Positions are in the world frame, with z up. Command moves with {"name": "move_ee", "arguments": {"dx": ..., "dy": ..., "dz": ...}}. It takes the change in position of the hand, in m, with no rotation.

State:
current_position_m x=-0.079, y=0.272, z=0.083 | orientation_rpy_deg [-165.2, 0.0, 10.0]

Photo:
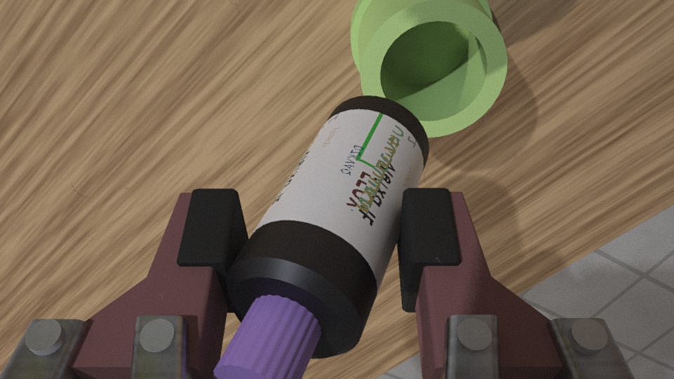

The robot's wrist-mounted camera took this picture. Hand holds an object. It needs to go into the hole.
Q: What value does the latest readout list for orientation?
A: [-165.2, 0.0, 10.0]
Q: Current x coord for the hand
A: -0.079 m
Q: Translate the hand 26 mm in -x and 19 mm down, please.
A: {"name": "move_ee", "arguments": {"dx": -0.026, "dy": 0.000, "dz": -0.019}}
